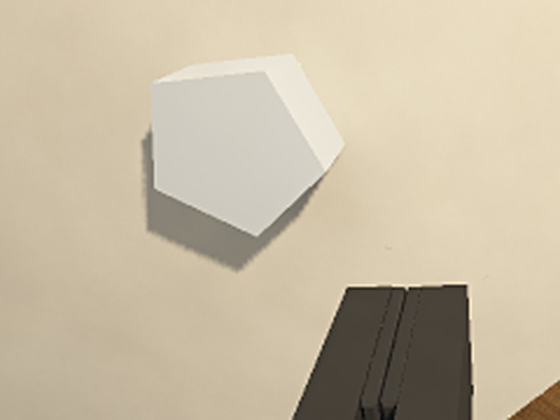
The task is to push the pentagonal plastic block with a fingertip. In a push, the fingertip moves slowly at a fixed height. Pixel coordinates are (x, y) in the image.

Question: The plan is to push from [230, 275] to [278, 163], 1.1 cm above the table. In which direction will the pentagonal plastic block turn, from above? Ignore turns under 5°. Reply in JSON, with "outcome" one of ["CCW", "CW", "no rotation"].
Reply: {"outcome": "CCW"}
